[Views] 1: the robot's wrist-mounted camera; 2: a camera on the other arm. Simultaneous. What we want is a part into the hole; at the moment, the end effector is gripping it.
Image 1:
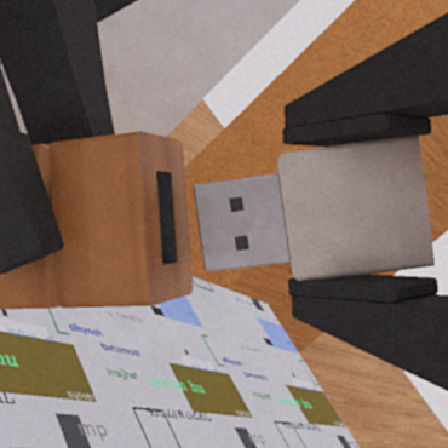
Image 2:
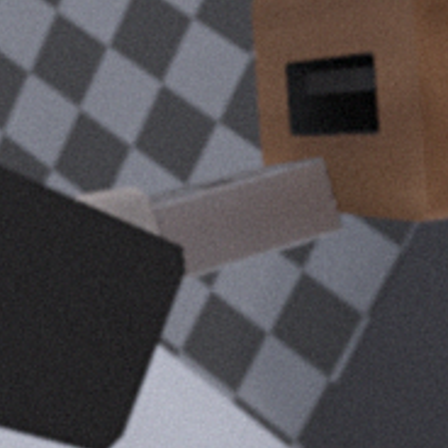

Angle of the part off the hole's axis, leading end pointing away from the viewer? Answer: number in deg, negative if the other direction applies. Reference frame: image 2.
3

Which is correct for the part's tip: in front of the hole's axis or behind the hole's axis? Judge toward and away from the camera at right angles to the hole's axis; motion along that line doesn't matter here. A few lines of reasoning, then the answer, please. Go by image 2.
Image 2: leading end at x=289, y=198, hole at x=329, y=96
Image 1: leading end at x=201, y=227, hole at x=166, y=217
Let g be the gap along the axis, d the offset away from image 2's camera, and s the offset downward in image 2
s ≈ 6.1 mm
In image 2 it looks 2.9 mm out along the axis: 0.89 g + 0.45 d - 0.02 s = 2.9
In image 1 it looks 1.7 mm across the axis (down is positive): 1.0 d - 0.02 s = 1.7
Solving: g = 2.5 mm, d = 1.8 mm
Answer: behind

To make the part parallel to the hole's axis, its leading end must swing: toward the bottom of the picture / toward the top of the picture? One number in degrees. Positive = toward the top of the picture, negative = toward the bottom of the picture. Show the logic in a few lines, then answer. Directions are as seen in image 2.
Leading end at x=289, y=198
10 mm back along its center line: x=143, y=241
If it were straight, that would be at x=136, y=214
The difference has a component of 27.0 px toward the bottom of the picture
At about 17.02 px/mm, that's 27.0 / 17.02 = 1.6 mm
Its rear end leans asin(1.6 / 10) = 9° that way, so its leading end points toward the top of the picture
Answer: -9

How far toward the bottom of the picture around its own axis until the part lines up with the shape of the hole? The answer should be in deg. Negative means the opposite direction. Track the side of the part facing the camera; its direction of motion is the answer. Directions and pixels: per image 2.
5

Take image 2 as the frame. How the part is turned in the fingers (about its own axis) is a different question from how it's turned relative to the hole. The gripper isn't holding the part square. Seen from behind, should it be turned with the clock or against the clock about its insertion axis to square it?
It should be turned with the clock.

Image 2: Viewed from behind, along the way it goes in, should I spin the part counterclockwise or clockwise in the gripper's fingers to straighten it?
clockwise

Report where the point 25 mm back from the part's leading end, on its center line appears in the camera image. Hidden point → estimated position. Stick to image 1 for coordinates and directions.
x=385, y=204

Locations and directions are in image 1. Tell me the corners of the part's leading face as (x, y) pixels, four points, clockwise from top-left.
x=192, y=185, x=199, y=184, x=210, y=267, x=204, y=272

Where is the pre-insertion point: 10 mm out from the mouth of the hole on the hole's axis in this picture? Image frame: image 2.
x=177, y=107

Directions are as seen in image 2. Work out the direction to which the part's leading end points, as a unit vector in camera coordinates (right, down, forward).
[0.87, -0.22, 0.45]

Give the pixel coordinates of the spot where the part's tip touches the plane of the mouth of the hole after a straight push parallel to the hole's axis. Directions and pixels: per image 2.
x=324, y=194

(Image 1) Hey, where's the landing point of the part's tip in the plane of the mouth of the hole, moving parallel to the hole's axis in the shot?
x=185, y=228

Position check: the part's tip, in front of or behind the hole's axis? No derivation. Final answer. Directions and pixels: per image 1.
behind

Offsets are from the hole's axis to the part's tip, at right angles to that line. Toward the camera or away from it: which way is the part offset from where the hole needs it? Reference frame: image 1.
Away

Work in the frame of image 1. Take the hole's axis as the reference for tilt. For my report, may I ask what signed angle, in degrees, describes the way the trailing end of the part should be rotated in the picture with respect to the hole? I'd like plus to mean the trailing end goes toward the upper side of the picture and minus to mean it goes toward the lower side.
-3°

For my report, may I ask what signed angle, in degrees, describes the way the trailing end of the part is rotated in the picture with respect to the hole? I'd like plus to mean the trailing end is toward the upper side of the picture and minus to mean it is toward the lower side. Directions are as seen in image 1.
+3°
